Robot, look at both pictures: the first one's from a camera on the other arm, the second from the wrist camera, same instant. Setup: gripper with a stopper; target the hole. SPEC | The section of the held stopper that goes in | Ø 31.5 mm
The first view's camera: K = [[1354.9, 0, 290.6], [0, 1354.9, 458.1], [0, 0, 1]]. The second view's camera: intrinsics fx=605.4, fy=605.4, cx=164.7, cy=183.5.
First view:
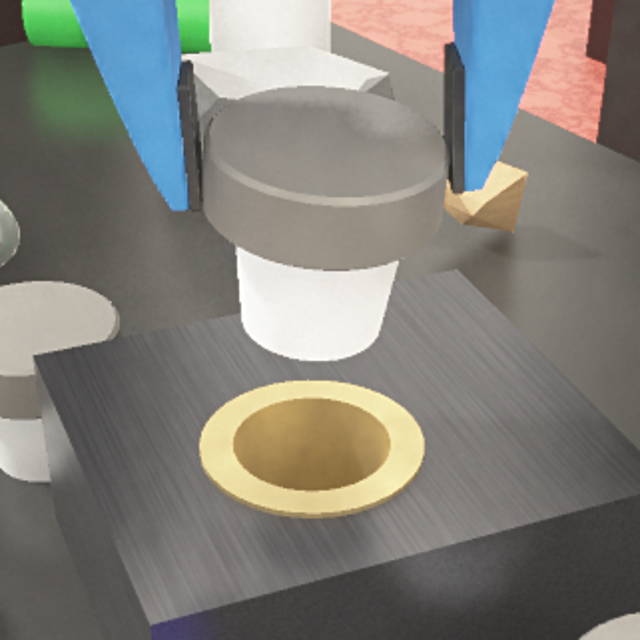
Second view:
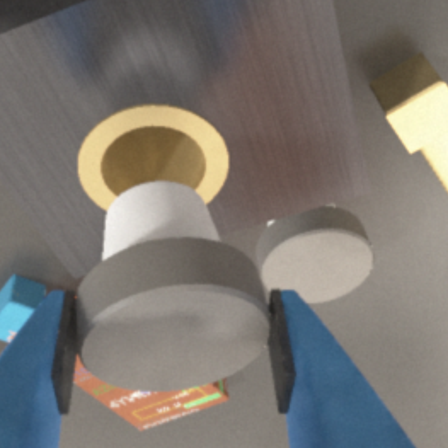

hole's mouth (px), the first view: (311, 442)
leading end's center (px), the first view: (311, 319)
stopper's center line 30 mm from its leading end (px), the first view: (323, 183)
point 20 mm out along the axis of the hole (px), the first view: (311, 359)
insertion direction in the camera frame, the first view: [0.01, 0.80, 0.60]
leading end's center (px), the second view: (156, 217)
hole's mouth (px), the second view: (153, 168)
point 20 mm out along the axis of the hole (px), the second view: (156, 214)
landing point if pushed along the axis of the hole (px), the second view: (153, 156)
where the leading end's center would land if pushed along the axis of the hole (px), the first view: (311, 428)
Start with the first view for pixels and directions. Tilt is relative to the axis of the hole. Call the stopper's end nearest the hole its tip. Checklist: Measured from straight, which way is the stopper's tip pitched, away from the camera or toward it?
The tip is pitched 3° away from the camera.
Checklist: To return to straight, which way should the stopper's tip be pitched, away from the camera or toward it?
The tip should be pitched 3° toward the camera.
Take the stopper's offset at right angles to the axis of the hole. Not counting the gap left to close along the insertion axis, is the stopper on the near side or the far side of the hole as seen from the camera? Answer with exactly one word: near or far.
far
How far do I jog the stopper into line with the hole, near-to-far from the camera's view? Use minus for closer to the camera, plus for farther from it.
-4.8 mm
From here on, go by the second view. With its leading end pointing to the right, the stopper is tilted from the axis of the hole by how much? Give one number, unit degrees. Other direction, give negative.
-4
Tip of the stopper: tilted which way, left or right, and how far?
4° to the left
